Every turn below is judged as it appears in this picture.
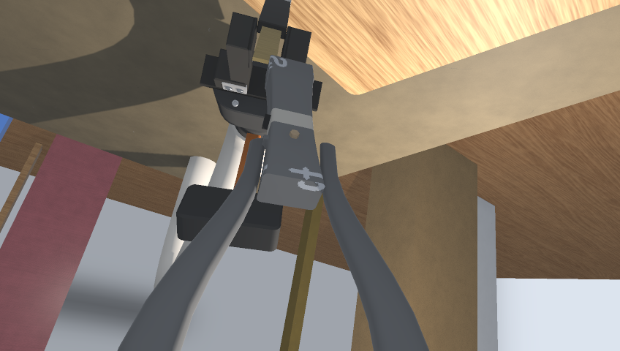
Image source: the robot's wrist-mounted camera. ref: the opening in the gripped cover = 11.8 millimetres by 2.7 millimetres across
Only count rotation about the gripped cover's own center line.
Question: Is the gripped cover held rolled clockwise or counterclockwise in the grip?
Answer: Clockwise

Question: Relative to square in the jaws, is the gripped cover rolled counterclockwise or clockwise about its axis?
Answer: Clockwise

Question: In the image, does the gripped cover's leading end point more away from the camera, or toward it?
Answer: Away
